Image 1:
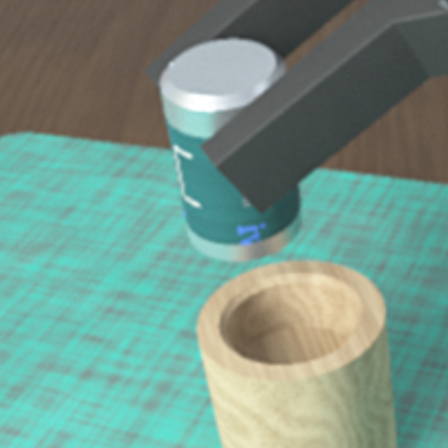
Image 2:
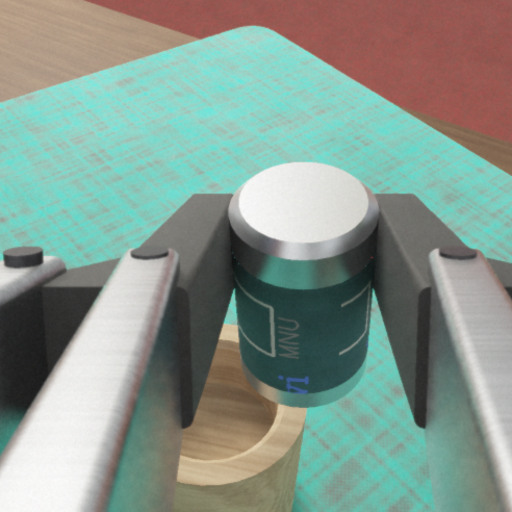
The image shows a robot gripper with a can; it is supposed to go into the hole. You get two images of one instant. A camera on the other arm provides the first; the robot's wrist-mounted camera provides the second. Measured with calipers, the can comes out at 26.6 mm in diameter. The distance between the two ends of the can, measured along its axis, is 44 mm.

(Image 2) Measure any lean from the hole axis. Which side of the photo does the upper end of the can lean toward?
The left.
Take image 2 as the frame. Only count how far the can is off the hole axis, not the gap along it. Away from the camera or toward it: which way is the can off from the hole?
away
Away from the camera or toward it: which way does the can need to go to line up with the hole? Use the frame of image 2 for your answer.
toward
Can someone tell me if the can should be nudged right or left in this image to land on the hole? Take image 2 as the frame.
It should be nudged left.
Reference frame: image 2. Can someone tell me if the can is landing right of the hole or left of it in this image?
It's landing right of it.
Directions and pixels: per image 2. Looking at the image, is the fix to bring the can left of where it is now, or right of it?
The fix is to bring it left.
